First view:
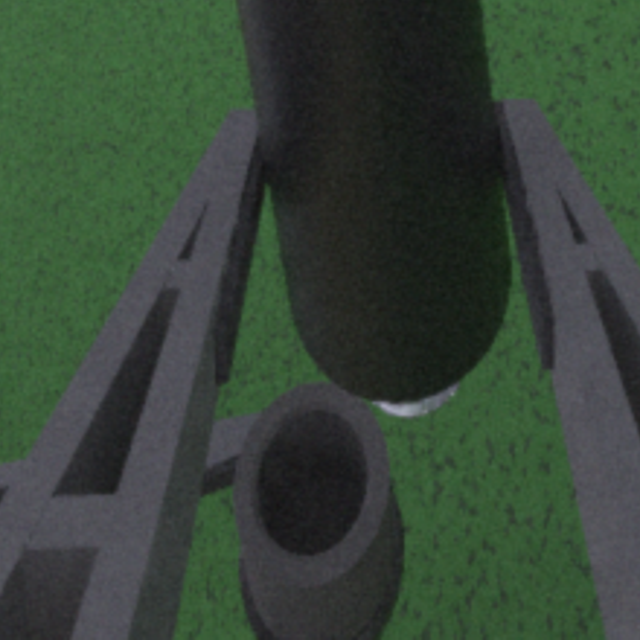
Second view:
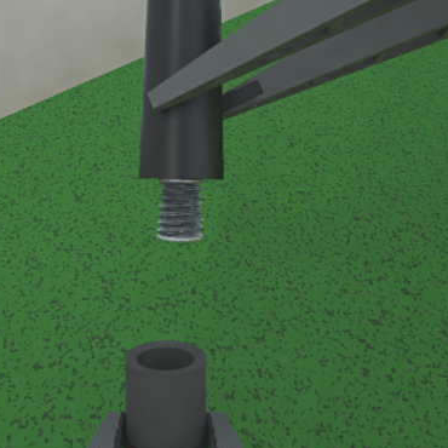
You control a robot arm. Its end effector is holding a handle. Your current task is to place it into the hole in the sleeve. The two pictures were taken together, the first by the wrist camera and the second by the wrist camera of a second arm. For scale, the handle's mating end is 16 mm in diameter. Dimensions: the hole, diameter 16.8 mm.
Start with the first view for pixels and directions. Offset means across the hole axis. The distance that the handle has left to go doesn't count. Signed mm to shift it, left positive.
15.8 mm

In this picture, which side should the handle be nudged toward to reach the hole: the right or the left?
It should be nudged toward the left.

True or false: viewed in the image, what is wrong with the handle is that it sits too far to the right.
True

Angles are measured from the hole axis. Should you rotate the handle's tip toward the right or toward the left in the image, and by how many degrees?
Toward the left, 3°

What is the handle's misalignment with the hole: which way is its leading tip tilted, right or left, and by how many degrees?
Right, 3 degrees
